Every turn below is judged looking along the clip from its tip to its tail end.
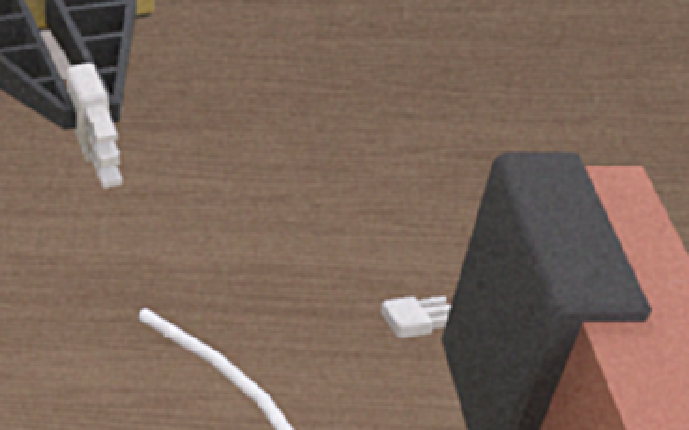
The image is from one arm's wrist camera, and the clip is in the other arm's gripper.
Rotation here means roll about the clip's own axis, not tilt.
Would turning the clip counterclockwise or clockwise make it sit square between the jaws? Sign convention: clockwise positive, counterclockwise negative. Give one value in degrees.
6.4
